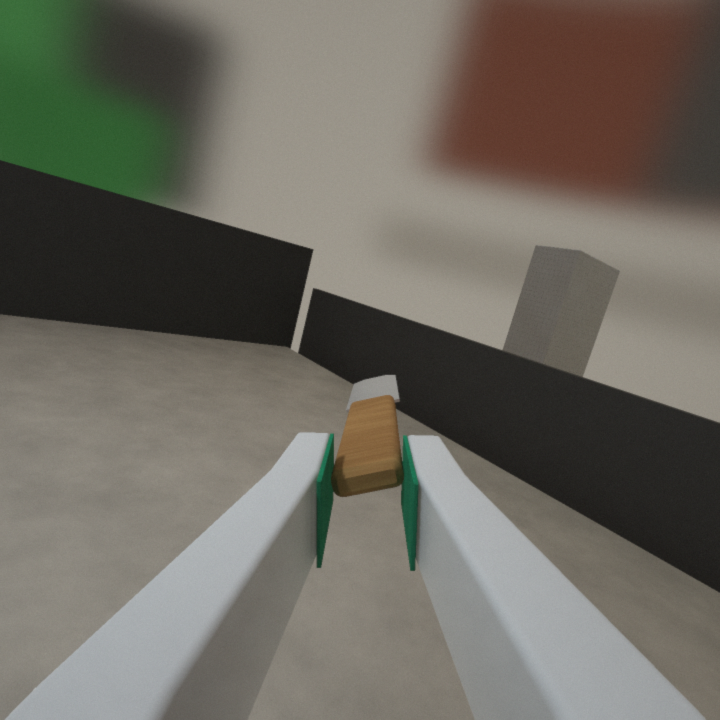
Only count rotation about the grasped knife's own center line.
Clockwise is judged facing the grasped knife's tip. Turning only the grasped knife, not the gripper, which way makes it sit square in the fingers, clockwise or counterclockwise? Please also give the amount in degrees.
counterclockwise, 14°
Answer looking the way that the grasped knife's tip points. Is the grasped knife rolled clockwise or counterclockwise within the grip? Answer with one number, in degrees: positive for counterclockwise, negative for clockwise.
14
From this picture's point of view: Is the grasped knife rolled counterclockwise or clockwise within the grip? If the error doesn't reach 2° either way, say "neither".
counterclockwise
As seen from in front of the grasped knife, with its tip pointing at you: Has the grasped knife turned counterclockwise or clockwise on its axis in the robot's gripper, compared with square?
clockwise
